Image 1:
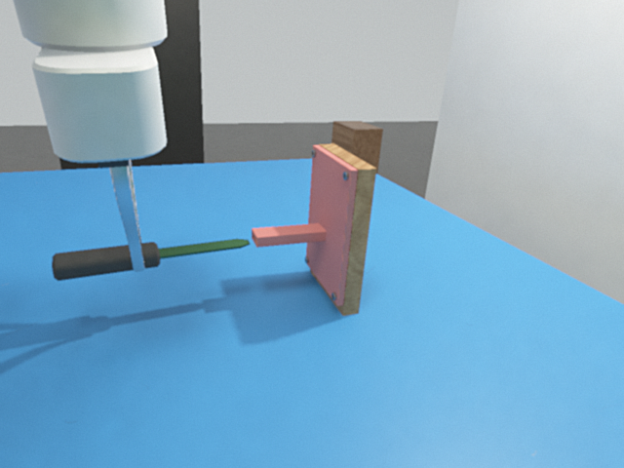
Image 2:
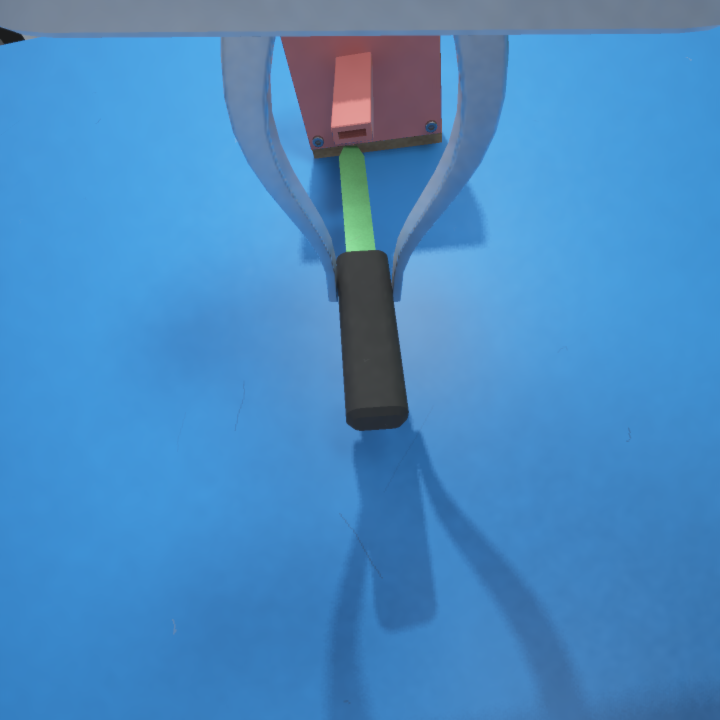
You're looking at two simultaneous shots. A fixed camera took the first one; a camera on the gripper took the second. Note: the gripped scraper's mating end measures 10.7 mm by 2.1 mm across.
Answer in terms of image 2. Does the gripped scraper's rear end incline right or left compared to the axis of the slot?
Right
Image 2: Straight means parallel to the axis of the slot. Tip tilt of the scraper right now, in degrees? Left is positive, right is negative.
+5°
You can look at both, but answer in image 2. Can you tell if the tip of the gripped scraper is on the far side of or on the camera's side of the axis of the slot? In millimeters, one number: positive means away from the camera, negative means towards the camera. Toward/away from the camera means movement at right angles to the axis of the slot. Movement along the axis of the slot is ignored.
+3.9
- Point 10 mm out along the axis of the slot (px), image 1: [240, 239]
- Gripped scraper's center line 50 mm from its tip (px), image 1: [181, 250]
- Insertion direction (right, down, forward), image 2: [0.01, -0.86, 0.52]
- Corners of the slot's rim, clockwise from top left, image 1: [252, 232], [255, 239], [255, 243], [252, 236]
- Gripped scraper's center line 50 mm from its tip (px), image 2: [358, 228]
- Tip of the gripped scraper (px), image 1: [249, 242]
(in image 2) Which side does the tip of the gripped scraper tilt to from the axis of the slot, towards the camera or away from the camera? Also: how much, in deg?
Away, 1°
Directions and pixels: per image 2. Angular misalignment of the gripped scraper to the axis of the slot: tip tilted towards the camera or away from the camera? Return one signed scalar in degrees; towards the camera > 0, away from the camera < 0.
-1
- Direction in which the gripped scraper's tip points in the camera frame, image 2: [-0.07, -0.85, 0.52]
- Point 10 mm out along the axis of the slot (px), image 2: [351, 148]
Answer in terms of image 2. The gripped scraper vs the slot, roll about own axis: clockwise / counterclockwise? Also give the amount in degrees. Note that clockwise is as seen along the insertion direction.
Clockwise, 8°
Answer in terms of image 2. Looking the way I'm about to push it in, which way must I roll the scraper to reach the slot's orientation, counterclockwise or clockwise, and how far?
Counterclockwise, 8°.
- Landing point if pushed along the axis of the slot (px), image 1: [253, 241]
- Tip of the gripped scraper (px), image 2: [350, 147]
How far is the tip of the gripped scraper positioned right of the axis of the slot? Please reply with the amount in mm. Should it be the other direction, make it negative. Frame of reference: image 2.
-0.6
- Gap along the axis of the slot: 3.5 mm
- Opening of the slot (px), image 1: [254, 237]
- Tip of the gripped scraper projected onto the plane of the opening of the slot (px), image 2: [350, 142]
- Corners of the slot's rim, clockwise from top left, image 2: [337, 132], [365, 128], [366, 135], [339, 139]
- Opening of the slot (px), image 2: [352, 133]
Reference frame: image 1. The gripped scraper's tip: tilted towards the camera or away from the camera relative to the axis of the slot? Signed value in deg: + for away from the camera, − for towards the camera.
+4
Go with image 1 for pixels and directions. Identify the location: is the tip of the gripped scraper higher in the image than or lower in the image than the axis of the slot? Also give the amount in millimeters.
Lower, 2.8 mm
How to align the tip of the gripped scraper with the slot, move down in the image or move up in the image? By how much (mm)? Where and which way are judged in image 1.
Up, 2.8 mm
